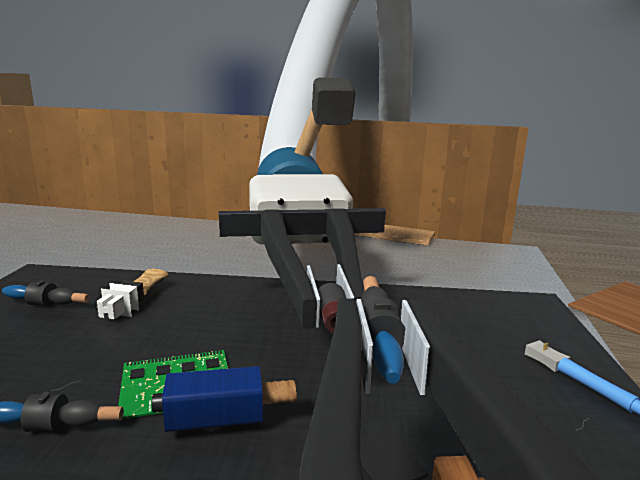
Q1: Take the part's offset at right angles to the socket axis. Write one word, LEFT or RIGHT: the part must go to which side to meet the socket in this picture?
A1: LEFT
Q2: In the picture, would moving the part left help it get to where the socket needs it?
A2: Yes
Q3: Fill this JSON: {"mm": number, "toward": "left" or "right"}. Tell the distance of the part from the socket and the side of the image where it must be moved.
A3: {"mm": 20.8, "toward": "left"}
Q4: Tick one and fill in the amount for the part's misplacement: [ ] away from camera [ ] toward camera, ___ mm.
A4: Toward camera, 22.4 mm
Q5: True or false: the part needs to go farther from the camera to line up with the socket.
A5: True
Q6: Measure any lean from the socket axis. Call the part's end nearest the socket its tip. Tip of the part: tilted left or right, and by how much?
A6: Right by 6°
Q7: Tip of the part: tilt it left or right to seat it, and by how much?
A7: Left by 6°
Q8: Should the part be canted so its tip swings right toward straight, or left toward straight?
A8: Left
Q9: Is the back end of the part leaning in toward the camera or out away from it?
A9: toward
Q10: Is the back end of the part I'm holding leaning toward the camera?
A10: Yes.
